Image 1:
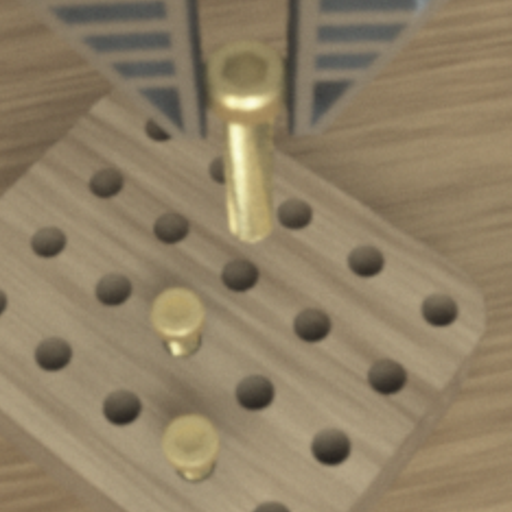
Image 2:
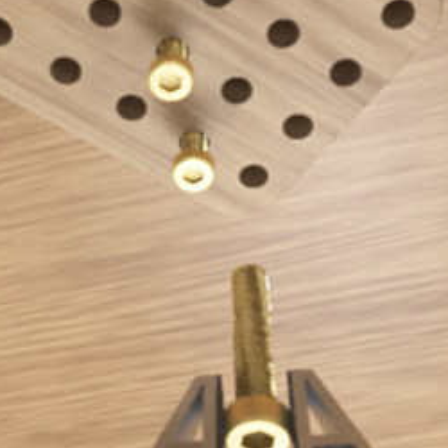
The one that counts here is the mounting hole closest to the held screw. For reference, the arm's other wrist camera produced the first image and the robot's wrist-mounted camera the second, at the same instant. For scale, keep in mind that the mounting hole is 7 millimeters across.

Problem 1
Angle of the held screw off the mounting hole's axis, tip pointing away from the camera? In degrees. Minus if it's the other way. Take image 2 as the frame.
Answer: 0
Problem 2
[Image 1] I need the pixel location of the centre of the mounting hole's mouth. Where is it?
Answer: (255, 392)
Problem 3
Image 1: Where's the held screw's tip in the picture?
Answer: (251, 222)
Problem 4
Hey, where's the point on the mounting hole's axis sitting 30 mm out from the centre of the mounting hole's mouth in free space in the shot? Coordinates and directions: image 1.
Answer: (251, 319)
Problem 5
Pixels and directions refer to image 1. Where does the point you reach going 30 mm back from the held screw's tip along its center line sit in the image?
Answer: (245, 83)
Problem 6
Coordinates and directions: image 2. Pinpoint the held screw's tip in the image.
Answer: (249, 275)
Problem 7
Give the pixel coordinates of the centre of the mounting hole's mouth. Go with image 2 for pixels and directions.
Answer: (236, 90)
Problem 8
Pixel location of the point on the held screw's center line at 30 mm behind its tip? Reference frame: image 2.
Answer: (257, 426)
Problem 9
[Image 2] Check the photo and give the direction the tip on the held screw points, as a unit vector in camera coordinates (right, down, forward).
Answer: [0.03, -0.58, 0.82]
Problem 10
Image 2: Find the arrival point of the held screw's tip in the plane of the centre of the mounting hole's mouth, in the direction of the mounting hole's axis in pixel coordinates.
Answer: (239, 90)
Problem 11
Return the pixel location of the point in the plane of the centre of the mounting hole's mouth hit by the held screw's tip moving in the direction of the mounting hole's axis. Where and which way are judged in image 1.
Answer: (257, 391)
